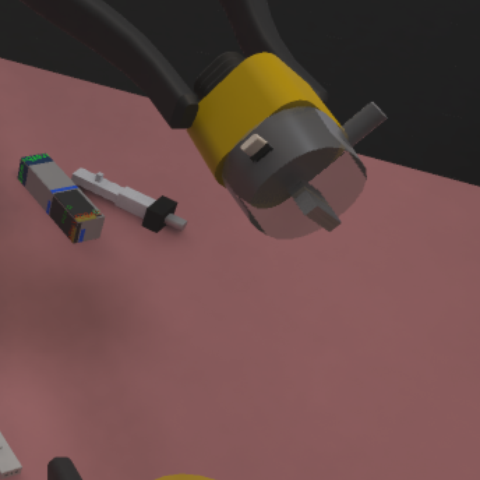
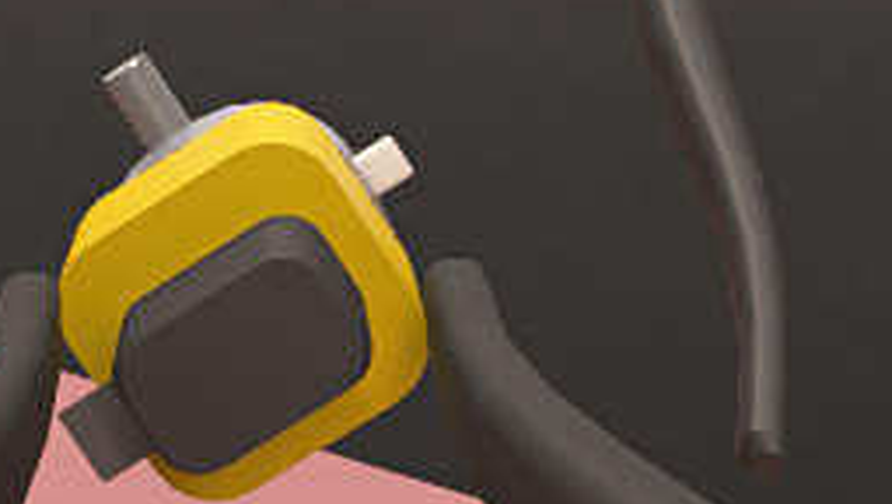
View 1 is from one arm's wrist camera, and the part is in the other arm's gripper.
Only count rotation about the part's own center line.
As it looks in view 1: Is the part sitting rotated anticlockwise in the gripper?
no
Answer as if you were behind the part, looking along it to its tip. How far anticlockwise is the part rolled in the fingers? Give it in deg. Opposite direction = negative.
+31
